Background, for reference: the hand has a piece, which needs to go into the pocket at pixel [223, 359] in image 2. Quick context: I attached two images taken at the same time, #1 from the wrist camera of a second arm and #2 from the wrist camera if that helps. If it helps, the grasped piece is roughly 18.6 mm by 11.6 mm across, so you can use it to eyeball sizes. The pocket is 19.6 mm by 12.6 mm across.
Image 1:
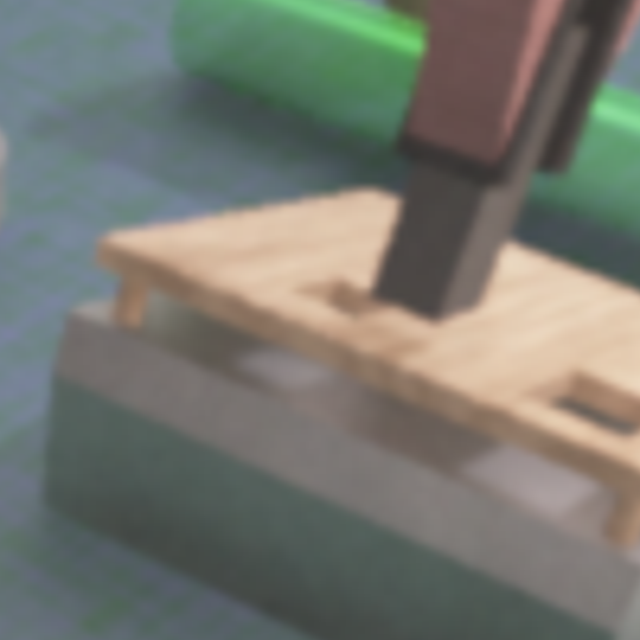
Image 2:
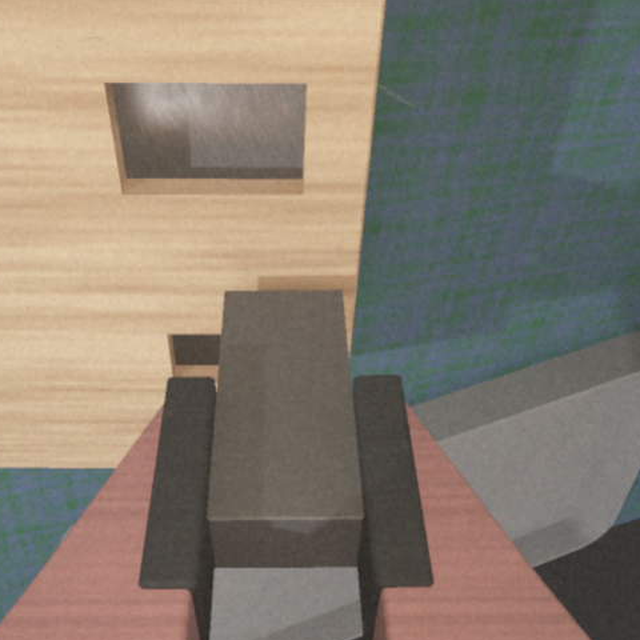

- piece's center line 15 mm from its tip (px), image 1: (459,207)
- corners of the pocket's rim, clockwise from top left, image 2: (166,333), (276,334), (276,382), (173,382)
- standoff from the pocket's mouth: 6.1 mm
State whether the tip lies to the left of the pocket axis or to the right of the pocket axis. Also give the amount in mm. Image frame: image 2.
right, 10.1 mm
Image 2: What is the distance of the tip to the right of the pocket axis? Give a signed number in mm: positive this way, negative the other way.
10.1
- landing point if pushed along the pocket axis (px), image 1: (409,343)
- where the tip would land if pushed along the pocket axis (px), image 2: (283,292)
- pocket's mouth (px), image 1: (346,297)
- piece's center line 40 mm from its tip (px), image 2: (285,530)
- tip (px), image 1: (423,304)
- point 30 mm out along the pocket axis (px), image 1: (413,107)
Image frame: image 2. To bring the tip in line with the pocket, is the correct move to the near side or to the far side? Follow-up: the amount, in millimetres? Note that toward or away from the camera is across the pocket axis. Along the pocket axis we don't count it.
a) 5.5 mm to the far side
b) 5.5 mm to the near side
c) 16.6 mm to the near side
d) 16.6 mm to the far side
d
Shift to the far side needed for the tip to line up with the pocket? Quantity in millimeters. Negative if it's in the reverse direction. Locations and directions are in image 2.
16.6
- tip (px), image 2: (283,316)
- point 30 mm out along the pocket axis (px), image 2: (213,496)
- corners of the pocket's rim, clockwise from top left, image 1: (286,289), (337,276), (405,304), (356,318)
